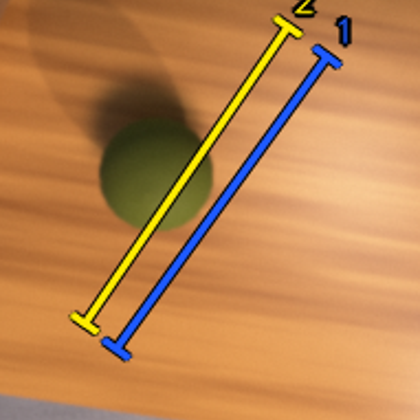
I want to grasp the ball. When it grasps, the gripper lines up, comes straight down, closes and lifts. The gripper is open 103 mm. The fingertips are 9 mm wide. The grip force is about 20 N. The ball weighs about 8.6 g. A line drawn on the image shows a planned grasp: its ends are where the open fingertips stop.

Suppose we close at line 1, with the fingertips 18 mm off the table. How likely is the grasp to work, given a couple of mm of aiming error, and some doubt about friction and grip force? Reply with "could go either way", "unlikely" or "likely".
unlikely
